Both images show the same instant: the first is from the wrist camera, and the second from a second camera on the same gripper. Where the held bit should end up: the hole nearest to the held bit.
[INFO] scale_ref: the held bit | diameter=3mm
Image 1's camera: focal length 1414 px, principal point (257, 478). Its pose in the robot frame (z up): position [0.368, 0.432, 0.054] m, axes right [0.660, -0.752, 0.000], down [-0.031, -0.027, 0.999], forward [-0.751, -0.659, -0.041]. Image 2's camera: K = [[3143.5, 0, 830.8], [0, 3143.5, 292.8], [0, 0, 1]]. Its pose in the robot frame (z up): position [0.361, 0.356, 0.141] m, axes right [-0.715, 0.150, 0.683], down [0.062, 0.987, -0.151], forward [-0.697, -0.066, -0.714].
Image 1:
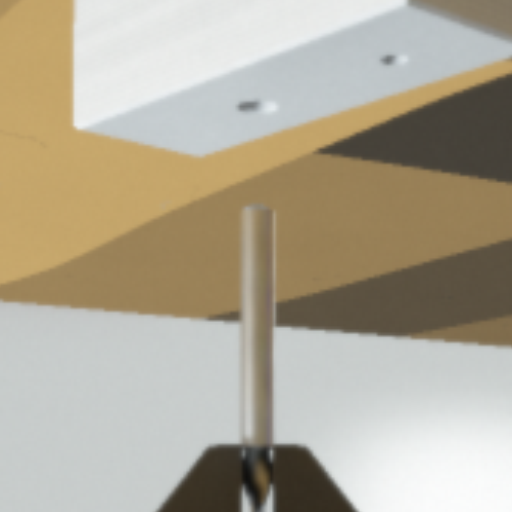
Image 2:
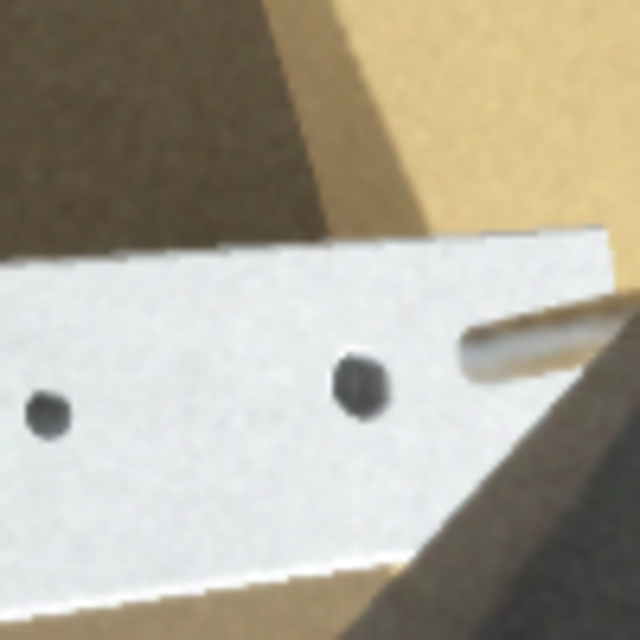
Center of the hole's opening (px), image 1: (257, 107)

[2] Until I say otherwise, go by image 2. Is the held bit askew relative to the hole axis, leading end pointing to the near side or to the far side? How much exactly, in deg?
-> 0°

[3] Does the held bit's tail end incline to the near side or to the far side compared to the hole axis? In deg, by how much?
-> 0°
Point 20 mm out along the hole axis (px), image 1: (257, 323)
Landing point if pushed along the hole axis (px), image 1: (257, 107)
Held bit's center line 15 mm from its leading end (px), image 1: (257, 370)
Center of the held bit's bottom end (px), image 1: (257, 208)
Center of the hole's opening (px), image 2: (362, 383)
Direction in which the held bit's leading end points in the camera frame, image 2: [-0.68, 0.15, 0.72]
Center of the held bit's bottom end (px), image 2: (478, 357)
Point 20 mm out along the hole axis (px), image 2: (623, 324)
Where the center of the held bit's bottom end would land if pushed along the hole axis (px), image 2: (362, 383)
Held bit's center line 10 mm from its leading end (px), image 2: (614, 326)

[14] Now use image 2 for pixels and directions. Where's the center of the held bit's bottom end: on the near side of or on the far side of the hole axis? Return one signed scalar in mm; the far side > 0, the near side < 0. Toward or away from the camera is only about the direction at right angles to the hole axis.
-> 0.0

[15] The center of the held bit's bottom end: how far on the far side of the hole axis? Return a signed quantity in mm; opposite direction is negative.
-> 0.0
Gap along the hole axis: 9.4 mm

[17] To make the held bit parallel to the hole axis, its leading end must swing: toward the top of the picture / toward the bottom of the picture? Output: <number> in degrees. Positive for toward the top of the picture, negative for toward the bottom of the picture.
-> 0

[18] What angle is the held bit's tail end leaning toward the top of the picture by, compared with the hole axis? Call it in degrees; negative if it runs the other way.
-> 0
